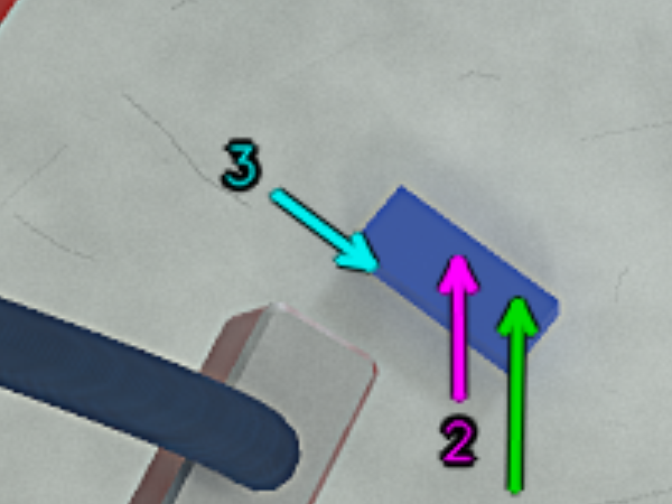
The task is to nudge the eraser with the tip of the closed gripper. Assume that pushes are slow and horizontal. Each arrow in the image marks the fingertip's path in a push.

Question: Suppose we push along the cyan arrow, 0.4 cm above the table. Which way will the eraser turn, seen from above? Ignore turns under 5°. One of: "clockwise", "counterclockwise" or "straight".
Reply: counterclockwise

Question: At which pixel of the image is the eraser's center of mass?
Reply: (454, 279)

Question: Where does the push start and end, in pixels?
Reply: From (276, 195) to (370, 264)
